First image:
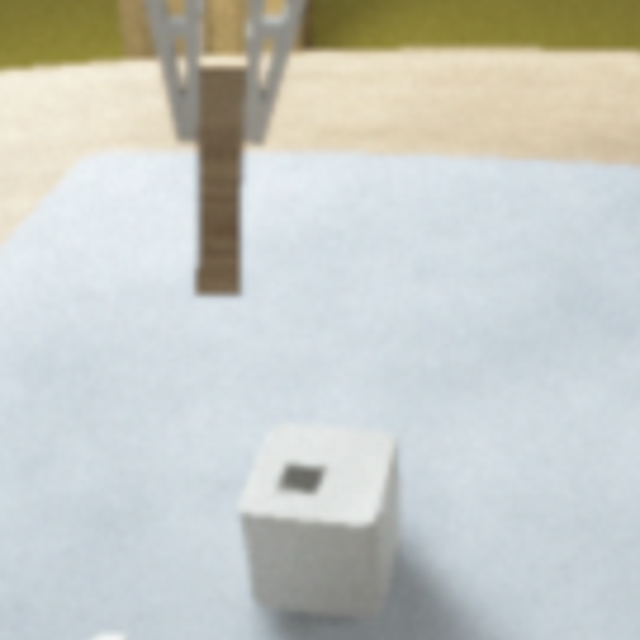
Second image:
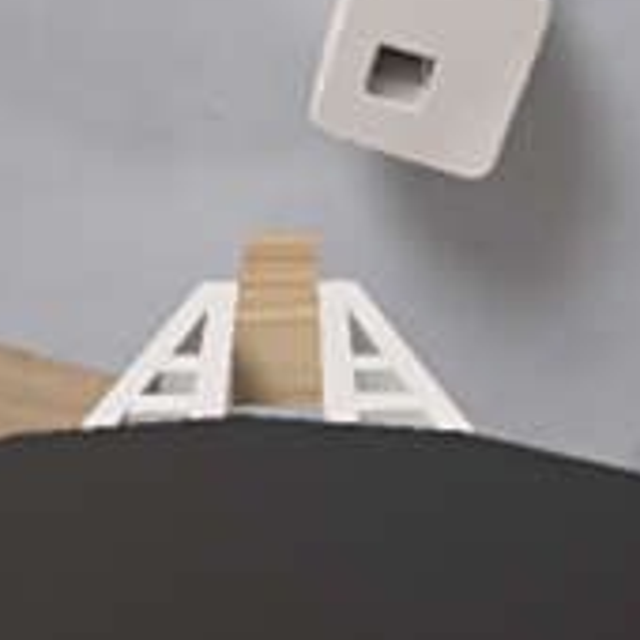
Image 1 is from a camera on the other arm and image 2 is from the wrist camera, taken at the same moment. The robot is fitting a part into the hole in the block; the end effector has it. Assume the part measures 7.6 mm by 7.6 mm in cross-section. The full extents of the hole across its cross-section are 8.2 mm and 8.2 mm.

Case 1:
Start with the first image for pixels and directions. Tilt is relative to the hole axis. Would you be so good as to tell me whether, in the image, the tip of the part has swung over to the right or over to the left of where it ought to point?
It has swung 7° over to the left.

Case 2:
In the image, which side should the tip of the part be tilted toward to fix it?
Right

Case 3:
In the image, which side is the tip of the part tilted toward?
Left

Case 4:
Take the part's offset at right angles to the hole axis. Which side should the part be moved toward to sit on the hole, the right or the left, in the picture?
right

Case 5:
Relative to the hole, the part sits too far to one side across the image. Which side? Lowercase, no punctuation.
left

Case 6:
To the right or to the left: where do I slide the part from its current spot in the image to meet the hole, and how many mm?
To the right, 11.4 mm

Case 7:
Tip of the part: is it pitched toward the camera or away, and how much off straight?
Toward, 21°

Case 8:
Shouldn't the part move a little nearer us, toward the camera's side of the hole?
No

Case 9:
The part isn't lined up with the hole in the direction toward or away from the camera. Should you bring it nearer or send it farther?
Farther

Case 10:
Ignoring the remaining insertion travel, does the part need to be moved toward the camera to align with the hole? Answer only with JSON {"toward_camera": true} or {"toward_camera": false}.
{"toward_camera": false}
